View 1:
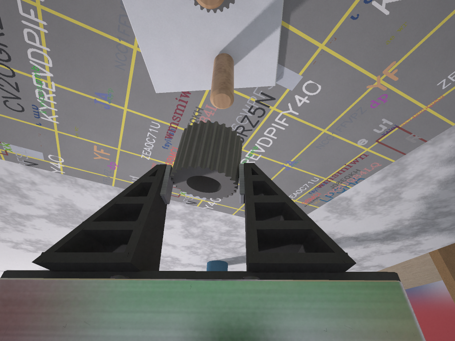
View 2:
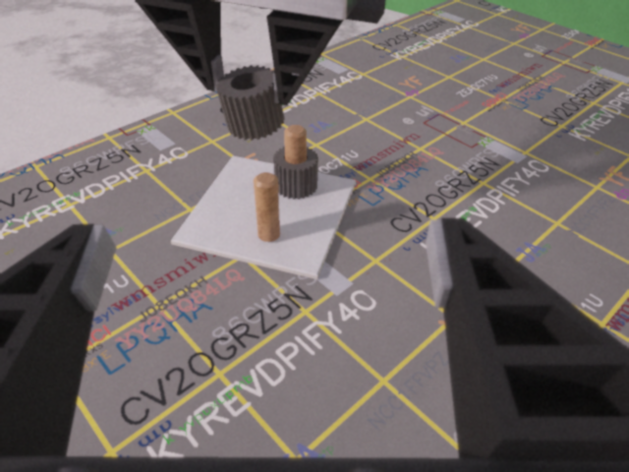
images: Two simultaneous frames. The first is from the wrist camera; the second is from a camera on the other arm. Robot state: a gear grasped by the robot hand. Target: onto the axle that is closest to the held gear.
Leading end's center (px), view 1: [212, 141]
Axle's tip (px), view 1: [221, 101]
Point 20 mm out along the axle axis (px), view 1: [220, 124]
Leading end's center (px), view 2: [256, 122]
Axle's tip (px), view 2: [265, 177]
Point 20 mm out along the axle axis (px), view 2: [263, 146]
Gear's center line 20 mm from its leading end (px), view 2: [247, 87]
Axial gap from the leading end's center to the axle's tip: 33.0 mm
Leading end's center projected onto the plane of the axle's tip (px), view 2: [260, 175]
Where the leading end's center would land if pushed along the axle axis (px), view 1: [215, 100]

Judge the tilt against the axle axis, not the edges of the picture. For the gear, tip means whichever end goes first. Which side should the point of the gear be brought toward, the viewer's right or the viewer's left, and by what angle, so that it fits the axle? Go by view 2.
The viewer's left, 8°

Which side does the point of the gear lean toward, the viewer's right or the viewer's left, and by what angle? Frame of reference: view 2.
The viewer's right, 8°

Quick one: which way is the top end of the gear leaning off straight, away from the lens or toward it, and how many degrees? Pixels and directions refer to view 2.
Toward the lens, 3°

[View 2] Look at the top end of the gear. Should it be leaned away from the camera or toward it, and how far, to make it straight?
Away from the camera, 3 degrees

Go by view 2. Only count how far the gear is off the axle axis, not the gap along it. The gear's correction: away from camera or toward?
Toward the camera.

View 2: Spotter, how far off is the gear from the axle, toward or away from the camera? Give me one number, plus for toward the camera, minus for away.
-2.2 mm

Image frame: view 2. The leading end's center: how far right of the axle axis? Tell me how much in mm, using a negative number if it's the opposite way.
-2.9

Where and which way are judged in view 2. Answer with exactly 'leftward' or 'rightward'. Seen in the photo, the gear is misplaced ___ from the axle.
leftward
